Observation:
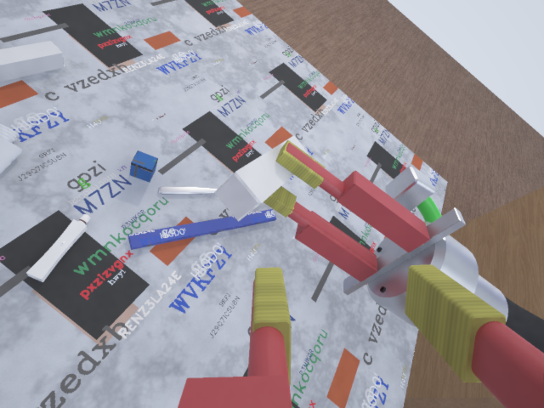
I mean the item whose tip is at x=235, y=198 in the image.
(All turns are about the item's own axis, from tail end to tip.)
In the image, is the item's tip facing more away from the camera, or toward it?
toward
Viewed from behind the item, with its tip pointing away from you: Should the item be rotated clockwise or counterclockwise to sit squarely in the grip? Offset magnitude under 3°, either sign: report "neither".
clockwise
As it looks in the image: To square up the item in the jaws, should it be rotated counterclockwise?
yes
